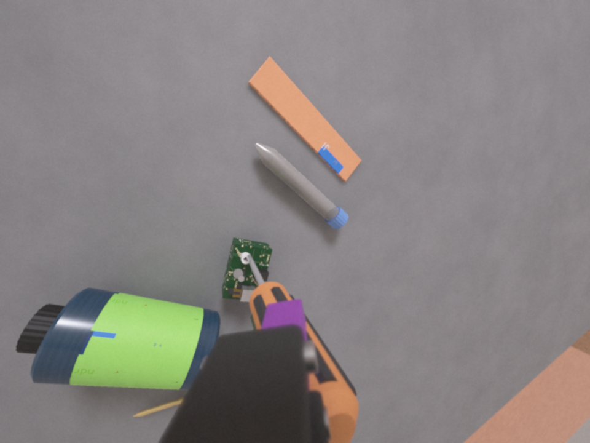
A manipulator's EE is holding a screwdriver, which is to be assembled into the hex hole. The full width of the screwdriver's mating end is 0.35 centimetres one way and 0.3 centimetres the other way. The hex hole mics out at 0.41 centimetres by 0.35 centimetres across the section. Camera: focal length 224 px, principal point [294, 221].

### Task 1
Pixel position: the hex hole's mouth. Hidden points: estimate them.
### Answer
[246, 259]
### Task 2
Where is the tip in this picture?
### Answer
[248, 256]
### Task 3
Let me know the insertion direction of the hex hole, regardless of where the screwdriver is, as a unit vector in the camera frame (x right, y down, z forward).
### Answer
[-0.34, -0.19, 0.92]
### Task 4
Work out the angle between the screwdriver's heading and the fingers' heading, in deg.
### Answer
21 degrees
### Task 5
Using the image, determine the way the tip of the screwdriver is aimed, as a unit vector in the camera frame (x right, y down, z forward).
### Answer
[-0.34, -0.19, 0.92]
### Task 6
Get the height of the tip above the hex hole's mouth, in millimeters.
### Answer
1 mm
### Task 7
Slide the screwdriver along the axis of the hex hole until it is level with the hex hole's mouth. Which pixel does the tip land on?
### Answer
[248, 256]
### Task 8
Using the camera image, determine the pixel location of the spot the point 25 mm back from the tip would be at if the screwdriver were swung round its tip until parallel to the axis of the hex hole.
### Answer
[255, 270]
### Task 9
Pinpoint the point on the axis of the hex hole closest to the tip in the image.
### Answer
[246, 259]
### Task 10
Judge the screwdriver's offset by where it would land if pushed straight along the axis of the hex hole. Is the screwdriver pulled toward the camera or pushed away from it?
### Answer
pulled
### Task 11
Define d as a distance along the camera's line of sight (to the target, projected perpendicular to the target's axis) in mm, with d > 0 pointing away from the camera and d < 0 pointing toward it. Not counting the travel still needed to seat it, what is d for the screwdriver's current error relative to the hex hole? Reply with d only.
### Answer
-1
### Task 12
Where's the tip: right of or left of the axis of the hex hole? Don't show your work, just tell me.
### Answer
right
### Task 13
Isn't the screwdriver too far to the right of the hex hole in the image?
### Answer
Yes
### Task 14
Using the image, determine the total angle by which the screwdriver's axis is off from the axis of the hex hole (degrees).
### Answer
0 degrees
